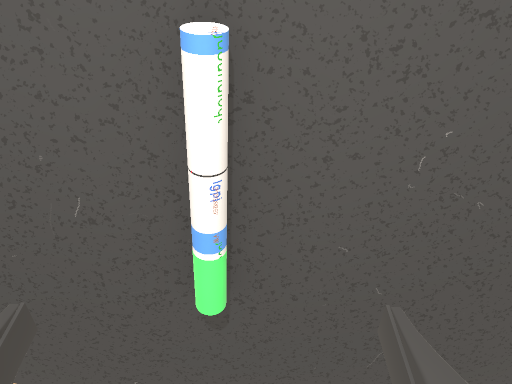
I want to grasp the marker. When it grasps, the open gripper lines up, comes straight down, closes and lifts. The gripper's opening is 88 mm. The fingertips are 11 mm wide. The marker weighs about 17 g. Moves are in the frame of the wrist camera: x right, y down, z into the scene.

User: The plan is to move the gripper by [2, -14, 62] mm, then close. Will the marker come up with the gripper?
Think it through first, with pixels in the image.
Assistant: Open fingertips: [120, 234] and [338, 236]
Their height above the table: 25 mm
Way in: clear.
Between the pads: nothing. They close 9 mm short of it.
Answer: No.

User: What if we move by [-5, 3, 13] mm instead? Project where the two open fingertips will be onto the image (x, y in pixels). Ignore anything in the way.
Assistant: [40, 313] and [350, 315]

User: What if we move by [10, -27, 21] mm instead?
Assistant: [103, 206] and [392, 209]

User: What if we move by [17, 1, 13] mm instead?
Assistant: [117, 303] and [426, 305]
